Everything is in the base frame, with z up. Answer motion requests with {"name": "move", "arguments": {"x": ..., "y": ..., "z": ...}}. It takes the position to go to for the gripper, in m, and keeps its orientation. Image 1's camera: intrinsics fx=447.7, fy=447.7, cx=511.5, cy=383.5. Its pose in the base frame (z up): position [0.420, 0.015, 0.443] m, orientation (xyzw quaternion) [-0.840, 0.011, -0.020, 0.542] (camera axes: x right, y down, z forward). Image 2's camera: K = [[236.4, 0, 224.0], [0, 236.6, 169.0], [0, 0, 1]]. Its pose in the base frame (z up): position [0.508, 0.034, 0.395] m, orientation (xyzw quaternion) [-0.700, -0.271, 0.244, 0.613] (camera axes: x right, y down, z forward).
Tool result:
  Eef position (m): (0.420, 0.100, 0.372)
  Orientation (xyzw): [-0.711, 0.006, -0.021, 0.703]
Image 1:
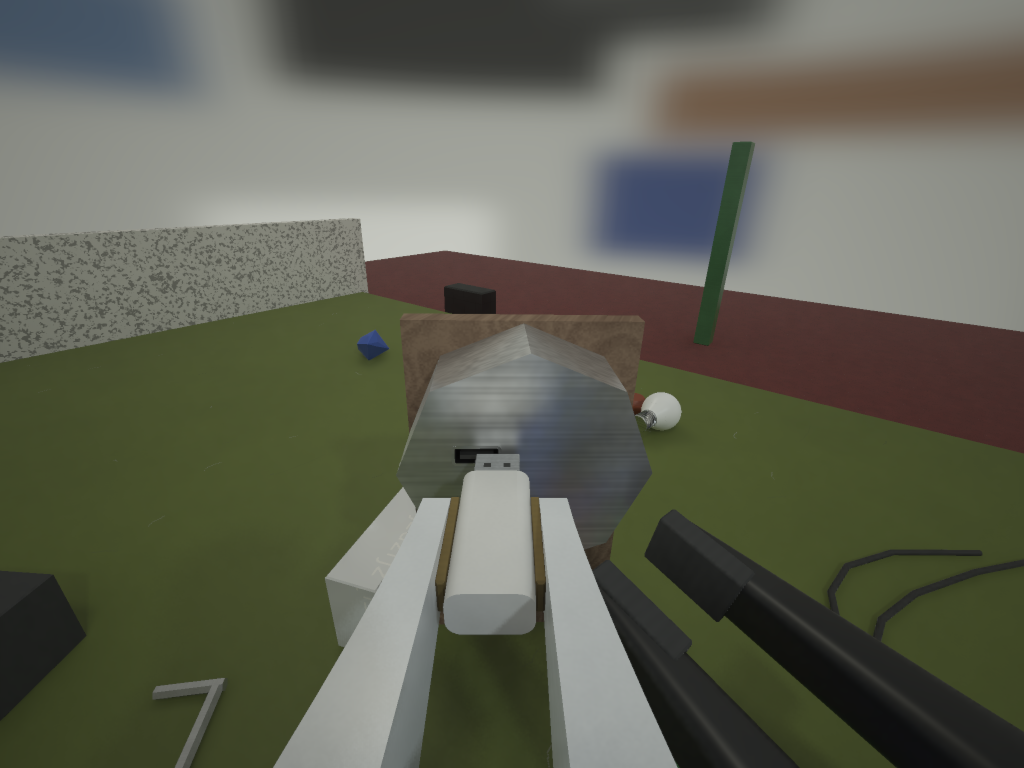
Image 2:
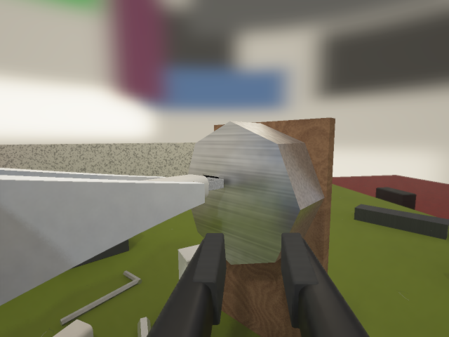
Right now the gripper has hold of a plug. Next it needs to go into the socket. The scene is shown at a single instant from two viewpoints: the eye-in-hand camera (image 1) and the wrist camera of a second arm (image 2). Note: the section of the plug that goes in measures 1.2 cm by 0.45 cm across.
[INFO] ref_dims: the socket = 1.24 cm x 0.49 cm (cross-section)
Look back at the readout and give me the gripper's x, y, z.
(0.420, 0.100, 0.372)

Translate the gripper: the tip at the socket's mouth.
{"name": "move", "arguments": {"x": 0.414, "y": 0.102, "z": 0.372}}

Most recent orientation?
[-0.711, 0.006, -0.021, 0.703]

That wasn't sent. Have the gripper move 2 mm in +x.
{"name": "move", "arguments": {"x": 0.422, "y": 0.100, "z": 0.372}}
